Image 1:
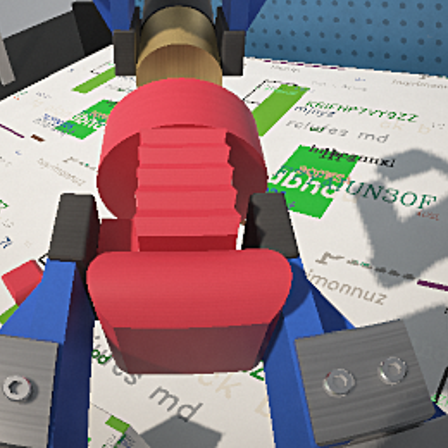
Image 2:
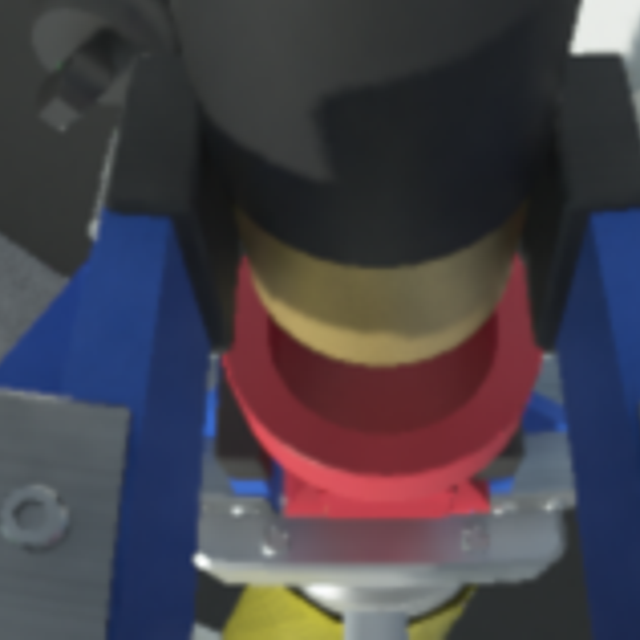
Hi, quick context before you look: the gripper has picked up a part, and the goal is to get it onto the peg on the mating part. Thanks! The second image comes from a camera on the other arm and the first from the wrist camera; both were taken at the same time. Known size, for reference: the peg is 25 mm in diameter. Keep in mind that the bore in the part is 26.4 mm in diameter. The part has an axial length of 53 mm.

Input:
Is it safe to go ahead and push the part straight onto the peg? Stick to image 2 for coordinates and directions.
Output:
Yes. It's lined up and straight, so push it straight on.
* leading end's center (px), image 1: (181, 140)
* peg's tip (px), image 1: (179, 81)
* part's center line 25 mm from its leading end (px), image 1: (184, 222)
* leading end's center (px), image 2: (382, 327)
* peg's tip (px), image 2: (380, 242)
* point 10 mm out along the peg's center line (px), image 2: (381, 280)
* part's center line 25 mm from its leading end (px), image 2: (384, 385)
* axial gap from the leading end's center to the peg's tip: 25.2 mm
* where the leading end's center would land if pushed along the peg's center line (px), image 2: (380, 242)
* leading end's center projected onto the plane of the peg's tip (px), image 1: (179, 81)
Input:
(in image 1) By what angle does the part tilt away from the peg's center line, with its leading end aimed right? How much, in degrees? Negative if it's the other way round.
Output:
0
